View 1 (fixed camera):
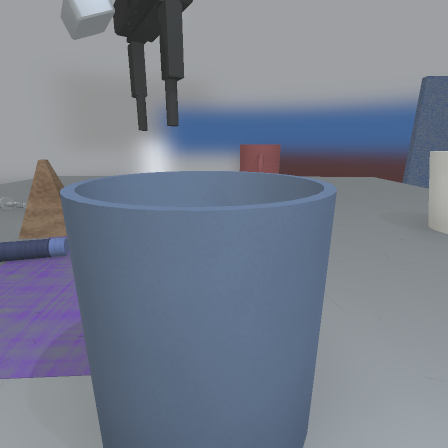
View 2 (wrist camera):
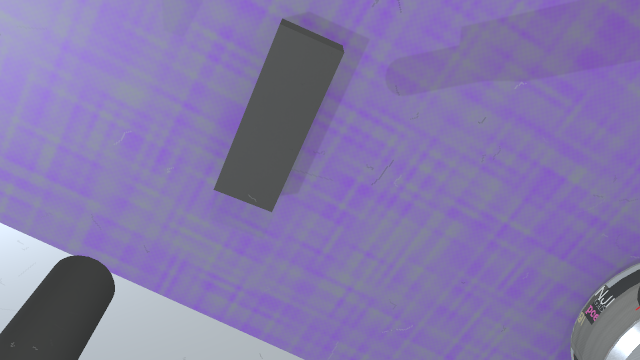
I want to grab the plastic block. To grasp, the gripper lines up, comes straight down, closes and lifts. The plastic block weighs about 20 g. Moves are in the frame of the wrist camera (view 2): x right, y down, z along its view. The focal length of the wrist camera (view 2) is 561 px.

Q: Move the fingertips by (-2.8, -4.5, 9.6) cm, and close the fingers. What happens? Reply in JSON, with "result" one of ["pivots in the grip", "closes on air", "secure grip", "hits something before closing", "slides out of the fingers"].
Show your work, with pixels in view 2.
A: Open fingertips: (135, 114) and (420, 118)
Their height above the table: 0.6 cm
Way in: clear.
The fingers overlap it by 0.9 cm from their tips.
Width at the pads: 2.6 cm
Once gripped, the pads press on it about 20° from head-on.
Weight: about 20 g
Center of mass: (276, 118), 0.0 cm horizontally from the middle of where it's gripped
The pads can hold that.
Answer: {"result": "secure grip"}
